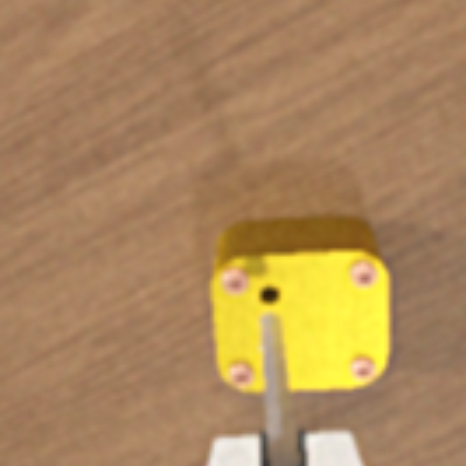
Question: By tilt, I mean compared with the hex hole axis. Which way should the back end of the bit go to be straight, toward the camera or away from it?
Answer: Away from the camera, by 7°.
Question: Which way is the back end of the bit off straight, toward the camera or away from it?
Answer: Toward the camera, by 7°.
